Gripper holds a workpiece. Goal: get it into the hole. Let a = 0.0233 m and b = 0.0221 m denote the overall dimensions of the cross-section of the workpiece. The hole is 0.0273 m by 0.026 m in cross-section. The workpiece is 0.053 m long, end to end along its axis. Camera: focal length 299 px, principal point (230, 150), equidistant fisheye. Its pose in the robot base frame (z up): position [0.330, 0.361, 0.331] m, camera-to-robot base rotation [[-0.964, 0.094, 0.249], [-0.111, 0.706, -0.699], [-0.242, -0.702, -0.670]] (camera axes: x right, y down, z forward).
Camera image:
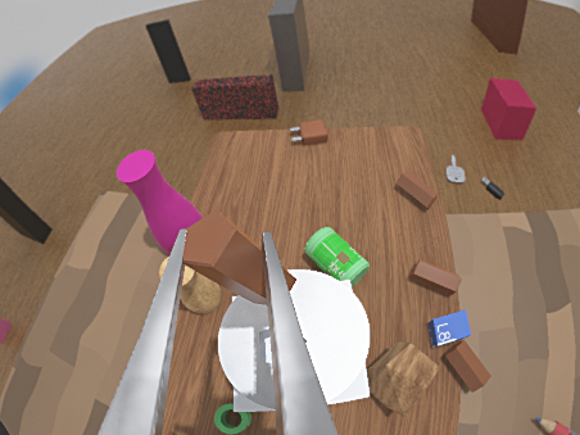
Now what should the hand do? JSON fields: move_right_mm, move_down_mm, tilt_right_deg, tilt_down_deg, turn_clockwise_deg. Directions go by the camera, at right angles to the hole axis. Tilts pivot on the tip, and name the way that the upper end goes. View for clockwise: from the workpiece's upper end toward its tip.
{"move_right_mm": -1.6, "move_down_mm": 23.1, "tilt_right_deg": 19, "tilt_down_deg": 2, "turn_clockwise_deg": -2}
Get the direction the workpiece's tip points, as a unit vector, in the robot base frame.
[-0.33, -0.01, -0.95]
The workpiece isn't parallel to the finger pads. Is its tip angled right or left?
right
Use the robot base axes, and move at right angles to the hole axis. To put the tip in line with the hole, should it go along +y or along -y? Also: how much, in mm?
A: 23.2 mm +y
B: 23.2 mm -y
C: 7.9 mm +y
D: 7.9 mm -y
A
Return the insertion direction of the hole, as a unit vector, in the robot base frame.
[0.00, 0.00, -1.00]
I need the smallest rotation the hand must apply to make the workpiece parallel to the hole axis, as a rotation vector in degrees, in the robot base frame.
[0, -19, 0]
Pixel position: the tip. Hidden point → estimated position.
(273, 285)
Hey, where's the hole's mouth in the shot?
(280, 344)
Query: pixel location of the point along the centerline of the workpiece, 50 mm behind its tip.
(209, 241)
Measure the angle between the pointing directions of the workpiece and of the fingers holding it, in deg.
77°
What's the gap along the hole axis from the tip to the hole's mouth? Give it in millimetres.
Can't tell exactly when looking along the axis: probably 23 to 42 mm. A look from the side would settle it.
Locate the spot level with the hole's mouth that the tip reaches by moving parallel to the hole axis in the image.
(281, 305)
